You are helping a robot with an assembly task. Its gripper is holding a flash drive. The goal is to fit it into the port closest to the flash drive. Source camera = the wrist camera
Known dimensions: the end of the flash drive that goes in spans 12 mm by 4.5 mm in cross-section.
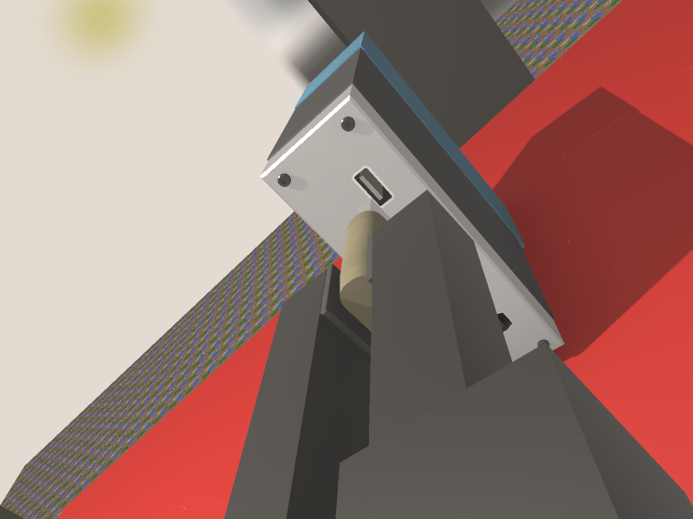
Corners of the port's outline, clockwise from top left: (353, 177), (366, 167), (392, 196), (380, 206)
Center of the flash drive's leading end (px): (380, 219)
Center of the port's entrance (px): (373, 187)
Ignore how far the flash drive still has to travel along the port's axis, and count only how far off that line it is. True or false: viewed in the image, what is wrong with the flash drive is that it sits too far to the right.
True
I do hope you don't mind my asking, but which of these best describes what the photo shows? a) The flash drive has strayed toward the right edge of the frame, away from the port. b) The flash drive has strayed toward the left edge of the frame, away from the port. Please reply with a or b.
a
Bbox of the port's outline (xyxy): [353, 167, 392, 206]
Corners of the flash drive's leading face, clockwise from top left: (358, 208), (371, 197), (401, 229), (388, 239)
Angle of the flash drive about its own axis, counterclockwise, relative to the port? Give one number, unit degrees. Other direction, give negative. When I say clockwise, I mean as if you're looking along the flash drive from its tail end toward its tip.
+1
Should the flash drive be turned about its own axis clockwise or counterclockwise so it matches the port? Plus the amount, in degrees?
Clockwise, 1°
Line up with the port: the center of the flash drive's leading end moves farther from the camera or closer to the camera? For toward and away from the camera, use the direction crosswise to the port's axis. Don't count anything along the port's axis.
Farther
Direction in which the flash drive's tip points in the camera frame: [0.06, -0.50, 0.86]
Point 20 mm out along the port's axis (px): (372, 215)
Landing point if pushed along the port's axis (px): (380, 183)
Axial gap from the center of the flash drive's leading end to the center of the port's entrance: 25.1 mm
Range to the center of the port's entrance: 16.2 cm
